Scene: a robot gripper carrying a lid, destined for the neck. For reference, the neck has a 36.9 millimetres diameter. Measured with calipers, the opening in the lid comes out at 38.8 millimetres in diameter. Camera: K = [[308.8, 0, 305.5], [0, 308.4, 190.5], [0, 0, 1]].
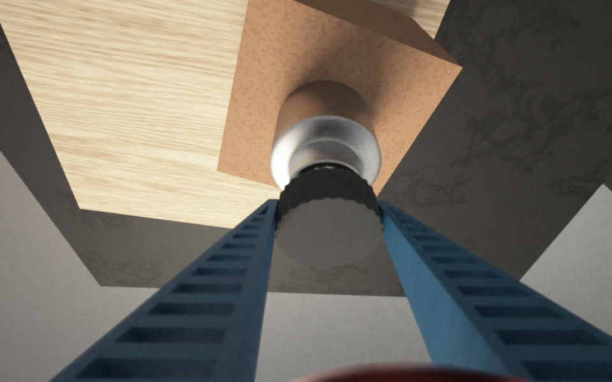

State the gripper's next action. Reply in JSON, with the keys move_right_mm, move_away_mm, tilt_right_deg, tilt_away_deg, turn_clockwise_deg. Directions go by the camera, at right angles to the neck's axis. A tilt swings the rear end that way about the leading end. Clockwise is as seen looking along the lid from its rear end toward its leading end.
{"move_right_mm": 0.0, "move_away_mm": 0.0, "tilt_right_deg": -1, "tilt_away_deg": -2, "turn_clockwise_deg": 0}
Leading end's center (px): (326, 205)
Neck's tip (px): (326, 192)
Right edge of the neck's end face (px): (363, 190)
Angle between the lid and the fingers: 21 degrees
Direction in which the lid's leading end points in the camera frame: [0.00, -0.68, 0.74]
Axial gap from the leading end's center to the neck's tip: 9.3 mm
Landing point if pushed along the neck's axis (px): (326, 192)
